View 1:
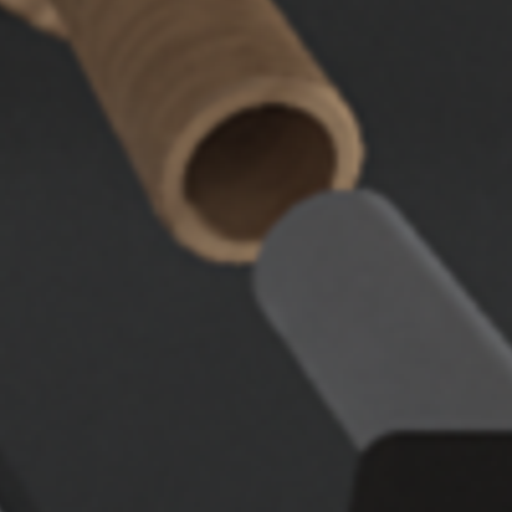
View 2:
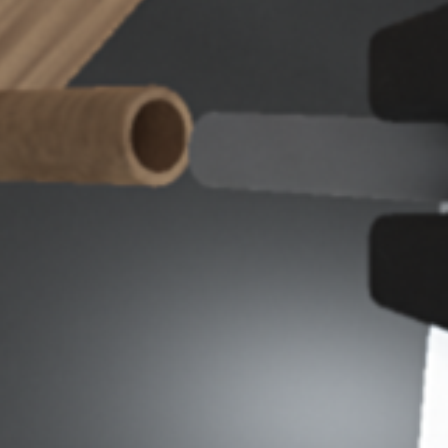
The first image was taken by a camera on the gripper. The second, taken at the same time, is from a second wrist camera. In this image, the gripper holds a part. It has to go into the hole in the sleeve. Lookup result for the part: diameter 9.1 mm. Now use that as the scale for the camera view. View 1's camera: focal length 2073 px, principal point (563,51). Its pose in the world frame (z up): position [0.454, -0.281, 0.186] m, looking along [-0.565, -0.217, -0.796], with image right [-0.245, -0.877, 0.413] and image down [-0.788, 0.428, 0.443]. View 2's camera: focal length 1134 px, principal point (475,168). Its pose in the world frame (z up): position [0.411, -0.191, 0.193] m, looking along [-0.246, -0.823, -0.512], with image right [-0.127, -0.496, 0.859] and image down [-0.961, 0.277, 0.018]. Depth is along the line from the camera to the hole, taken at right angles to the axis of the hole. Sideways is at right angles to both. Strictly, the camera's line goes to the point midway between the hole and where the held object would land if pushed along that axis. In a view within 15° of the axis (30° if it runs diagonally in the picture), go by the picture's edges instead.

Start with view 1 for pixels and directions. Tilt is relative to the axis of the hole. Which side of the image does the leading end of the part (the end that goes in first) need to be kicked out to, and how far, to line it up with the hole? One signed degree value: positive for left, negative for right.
-3°

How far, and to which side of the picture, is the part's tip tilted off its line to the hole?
3° to the left

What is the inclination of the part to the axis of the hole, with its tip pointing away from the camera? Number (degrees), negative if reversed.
-3
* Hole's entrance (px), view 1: (261,174)
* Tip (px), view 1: (329,259)
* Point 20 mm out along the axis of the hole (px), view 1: (379,369)
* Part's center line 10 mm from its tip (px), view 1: (406,360)
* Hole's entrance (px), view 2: (159,135)
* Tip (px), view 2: (212,149)
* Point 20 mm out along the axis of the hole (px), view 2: (283,136)
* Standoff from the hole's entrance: 0.75 cm
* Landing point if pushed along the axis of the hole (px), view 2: (168,149)
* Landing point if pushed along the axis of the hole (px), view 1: (288,192)
